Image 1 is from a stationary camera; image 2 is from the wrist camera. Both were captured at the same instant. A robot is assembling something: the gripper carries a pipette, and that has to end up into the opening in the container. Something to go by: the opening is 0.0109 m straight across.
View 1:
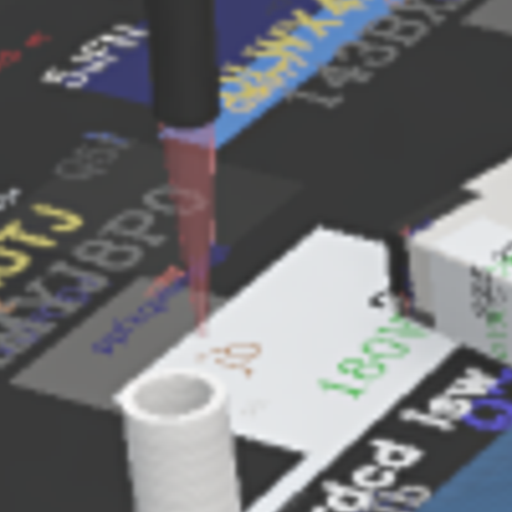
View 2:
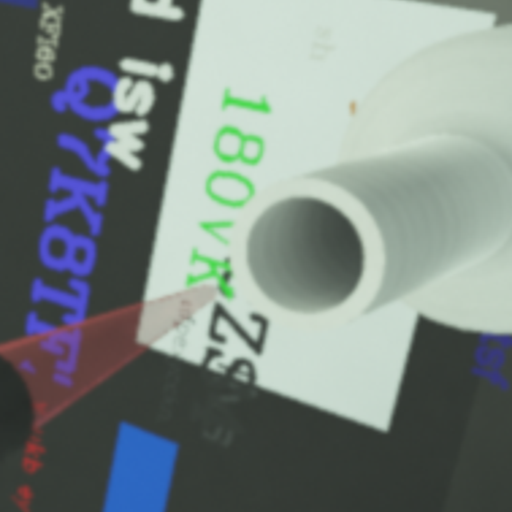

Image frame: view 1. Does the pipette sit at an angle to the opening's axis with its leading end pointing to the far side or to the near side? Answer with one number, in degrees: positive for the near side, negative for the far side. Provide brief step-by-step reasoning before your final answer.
If it were straight, the pipette would be seen about 59° from end-on
It's seen about 62° from end-on
Its back end leans 62 - 59 = 3° to the far side, so its leading end points to the near side
So: 3
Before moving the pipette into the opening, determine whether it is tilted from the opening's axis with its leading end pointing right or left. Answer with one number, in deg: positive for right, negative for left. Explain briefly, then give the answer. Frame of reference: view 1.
Leading end at [202, 335]
30 mm back along its center line: [188, 135]
If it were straight, that would be at [178, 141]
The difference has a component of 10.8 px right
At about 7.71 px/mm, that's 10.8 / 7.71 = 1.4 mm
Its back end leans asin(1.4 / 30) = 3° that way, so its leading end points left
So: -3
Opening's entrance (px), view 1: [173, 395]
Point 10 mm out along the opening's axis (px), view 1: [165, 333]
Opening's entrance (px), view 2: [303, 255]
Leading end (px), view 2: [209, 291]
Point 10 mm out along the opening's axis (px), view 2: [251, 275]
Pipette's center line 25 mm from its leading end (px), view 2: [47, 371]
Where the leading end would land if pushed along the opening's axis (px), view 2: [257, 273]
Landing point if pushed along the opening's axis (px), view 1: [209, 391]
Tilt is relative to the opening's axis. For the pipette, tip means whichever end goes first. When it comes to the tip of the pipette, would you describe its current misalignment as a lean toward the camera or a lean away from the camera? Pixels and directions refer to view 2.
Toward
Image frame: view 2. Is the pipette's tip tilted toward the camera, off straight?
Yes.
